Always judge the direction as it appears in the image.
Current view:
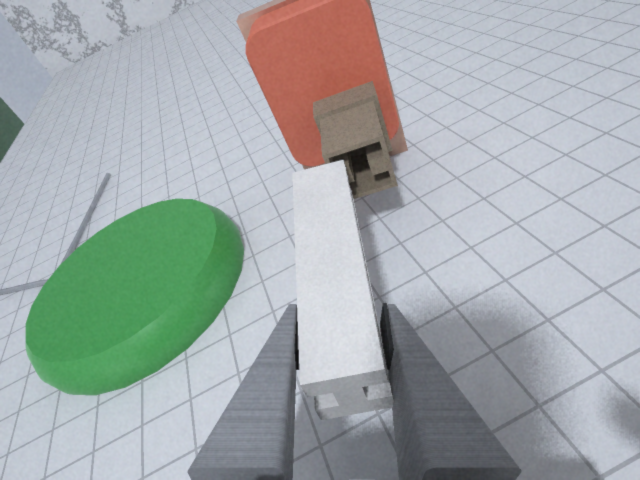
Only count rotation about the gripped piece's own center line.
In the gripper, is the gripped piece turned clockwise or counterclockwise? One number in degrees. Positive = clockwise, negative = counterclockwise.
-14
